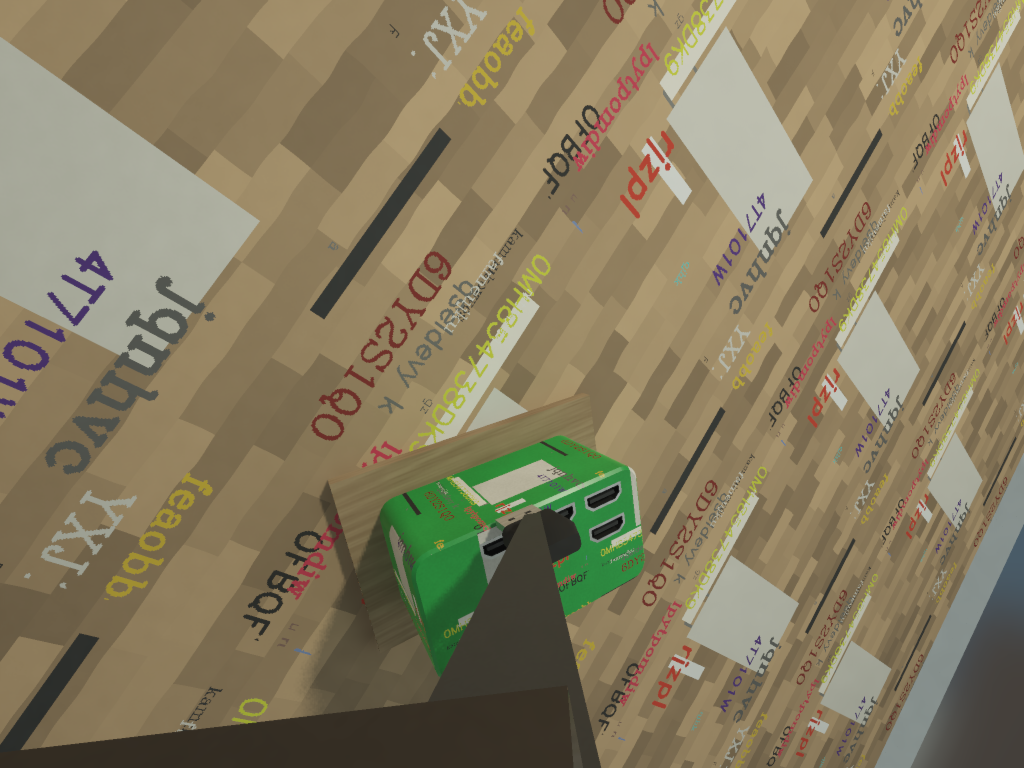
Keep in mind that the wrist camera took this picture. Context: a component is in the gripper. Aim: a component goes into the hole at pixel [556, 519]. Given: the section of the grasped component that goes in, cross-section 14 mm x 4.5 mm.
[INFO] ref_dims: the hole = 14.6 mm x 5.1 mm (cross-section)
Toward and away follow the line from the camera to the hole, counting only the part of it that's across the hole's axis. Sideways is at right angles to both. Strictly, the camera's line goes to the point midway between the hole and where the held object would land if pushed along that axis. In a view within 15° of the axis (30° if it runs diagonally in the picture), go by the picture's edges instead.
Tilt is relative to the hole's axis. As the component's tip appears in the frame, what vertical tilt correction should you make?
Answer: Tip tilted up
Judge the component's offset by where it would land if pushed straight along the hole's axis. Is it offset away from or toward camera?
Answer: Toward
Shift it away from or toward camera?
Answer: Away
